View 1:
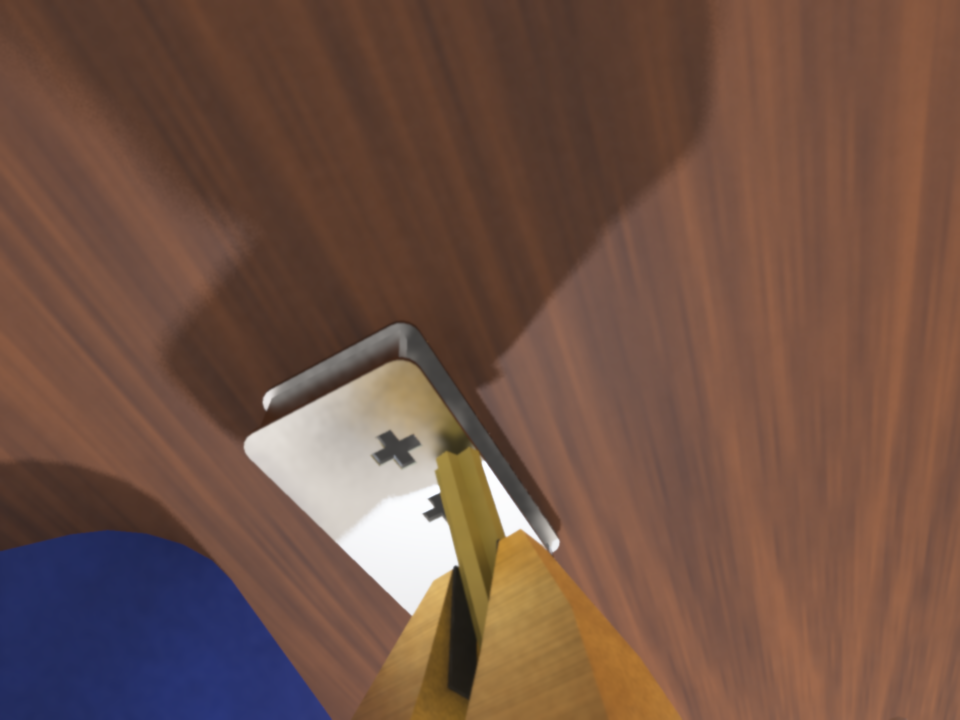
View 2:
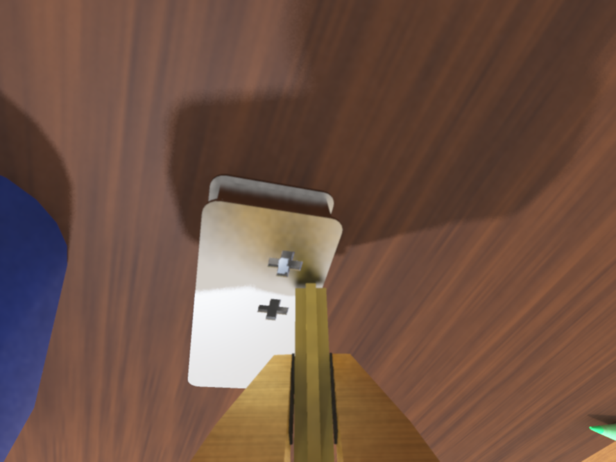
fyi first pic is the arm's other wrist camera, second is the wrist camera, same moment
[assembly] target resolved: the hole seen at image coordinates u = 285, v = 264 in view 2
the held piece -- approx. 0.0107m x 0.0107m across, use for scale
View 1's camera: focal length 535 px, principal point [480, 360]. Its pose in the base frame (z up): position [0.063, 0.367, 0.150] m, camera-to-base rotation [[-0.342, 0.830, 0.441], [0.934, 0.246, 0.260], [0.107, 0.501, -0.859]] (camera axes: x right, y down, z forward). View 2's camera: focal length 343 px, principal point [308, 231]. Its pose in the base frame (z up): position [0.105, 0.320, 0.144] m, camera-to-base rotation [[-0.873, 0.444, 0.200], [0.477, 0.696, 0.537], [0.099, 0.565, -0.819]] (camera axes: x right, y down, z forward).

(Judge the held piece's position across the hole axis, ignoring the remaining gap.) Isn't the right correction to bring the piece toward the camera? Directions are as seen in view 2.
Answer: Yes
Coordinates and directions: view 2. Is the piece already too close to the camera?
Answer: No
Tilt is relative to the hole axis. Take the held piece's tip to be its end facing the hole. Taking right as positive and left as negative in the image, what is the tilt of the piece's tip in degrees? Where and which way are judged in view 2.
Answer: 6°
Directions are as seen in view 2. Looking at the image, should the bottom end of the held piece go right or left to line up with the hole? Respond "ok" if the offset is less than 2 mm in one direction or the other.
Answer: Left
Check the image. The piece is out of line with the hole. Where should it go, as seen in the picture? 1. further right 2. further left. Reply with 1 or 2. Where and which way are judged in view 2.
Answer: 2
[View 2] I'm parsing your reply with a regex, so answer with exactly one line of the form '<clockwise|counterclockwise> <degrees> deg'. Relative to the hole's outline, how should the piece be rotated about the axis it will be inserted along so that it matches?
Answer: clockwise 15 deg
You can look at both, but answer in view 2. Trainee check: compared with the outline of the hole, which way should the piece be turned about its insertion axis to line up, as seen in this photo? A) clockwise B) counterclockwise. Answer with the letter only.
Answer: A
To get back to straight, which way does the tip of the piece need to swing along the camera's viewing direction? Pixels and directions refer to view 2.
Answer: Away from the camera
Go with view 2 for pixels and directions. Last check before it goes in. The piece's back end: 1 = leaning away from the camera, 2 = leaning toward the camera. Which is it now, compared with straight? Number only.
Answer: 1
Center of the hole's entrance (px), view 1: [396, 450]
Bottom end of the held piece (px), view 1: [456, 460]
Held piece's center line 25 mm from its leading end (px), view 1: [486, 567]
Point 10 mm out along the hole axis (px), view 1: [395, 481]
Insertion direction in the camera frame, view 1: [-0.11, -0.50, 0.86]
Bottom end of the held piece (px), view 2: [310, 289]
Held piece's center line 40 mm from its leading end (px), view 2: [313, 419]
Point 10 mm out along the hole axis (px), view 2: [286, 284]
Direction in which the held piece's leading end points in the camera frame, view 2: [-0.01, -0.82, 0.57]
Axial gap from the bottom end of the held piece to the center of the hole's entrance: 2 mm
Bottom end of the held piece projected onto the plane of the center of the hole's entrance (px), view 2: [310, 285]
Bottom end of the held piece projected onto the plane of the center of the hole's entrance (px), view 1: [455, 454]
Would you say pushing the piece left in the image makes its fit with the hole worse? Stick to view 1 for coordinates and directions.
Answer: No
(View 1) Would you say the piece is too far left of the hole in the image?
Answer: No
